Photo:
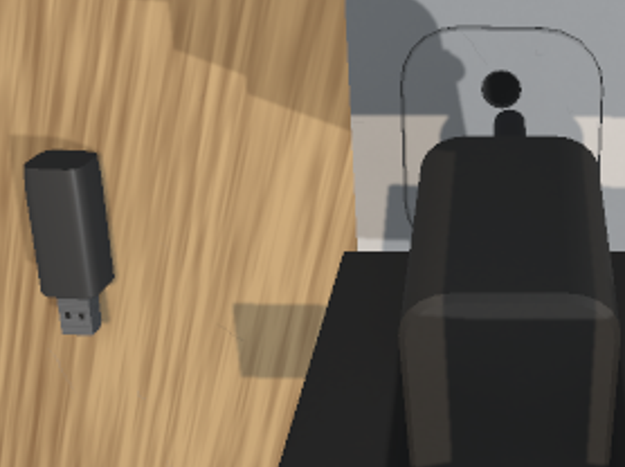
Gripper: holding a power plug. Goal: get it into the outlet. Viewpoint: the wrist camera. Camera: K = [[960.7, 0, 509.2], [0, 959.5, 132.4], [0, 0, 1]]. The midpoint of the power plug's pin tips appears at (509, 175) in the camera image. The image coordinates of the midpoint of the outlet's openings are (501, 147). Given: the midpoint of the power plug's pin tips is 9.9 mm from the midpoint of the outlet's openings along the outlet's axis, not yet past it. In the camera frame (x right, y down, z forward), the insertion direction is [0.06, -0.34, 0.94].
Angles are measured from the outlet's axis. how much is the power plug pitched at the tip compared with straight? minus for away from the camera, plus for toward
+13°
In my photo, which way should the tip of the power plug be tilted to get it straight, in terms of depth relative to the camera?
Away from the camera
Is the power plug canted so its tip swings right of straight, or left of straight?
Left
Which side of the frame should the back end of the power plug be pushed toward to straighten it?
Left
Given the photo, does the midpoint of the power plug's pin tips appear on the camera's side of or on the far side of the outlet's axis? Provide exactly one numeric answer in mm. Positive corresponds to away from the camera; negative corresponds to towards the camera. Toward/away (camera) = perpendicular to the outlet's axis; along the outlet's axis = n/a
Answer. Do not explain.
0.2
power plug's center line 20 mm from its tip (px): (509, 266)
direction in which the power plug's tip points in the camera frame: [0.00, -0.56, 0.83]
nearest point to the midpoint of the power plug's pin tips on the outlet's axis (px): (496, 171)
